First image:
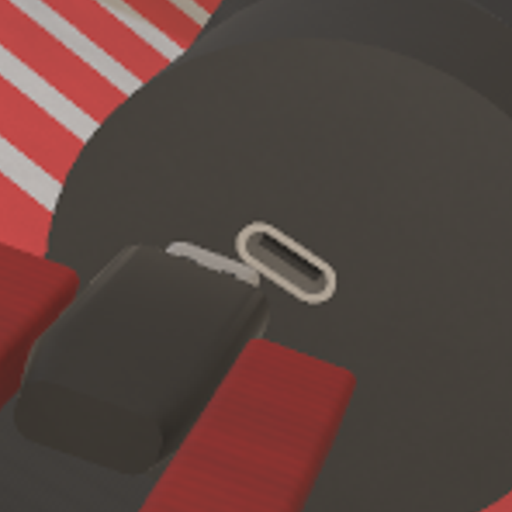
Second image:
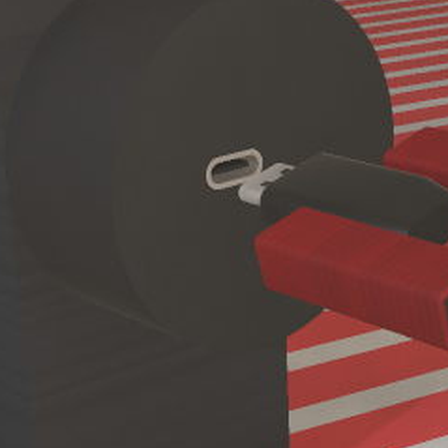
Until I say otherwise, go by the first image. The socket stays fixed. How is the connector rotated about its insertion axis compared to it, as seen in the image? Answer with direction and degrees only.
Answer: counterclockwise 15 degrees
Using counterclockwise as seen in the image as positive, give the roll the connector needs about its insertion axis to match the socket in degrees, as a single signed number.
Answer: -15
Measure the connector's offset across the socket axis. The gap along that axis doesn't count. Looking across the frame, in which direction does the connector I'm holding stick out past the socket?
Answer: To the left.
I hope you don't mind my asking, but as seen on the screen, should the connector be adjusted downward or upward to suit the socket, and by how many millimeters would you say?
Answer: Downward, 4.3 mm
